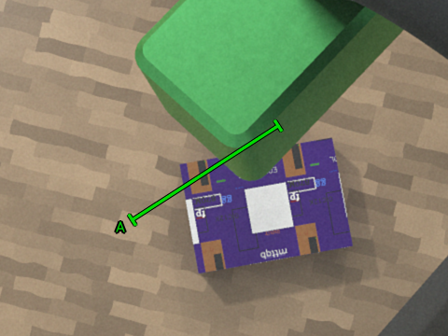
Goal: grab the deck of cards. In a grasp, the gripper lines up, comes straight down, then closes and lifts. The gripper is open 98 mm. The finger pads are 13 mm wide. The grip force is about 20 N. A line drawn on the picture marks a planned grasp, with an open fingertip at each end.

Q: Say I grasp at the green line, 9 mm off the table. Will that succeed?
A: No
